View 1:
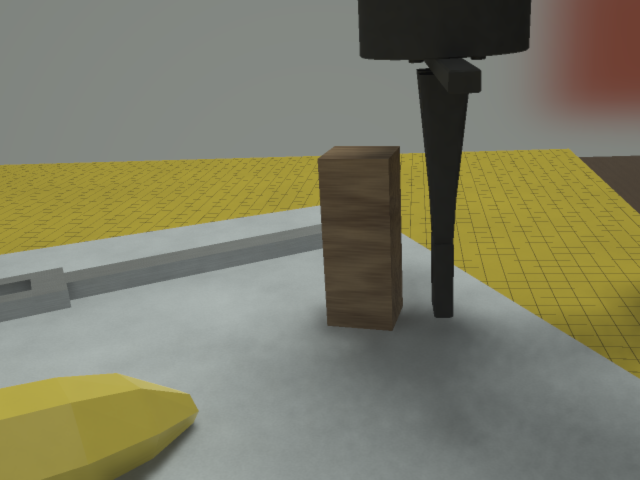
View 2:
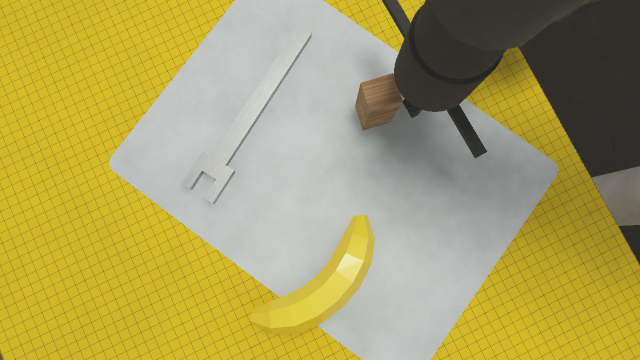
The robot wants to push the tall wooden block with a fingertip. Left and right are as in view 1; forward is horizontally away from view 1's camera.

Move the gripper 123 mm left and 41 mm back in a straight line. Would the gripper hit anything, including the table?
Yes
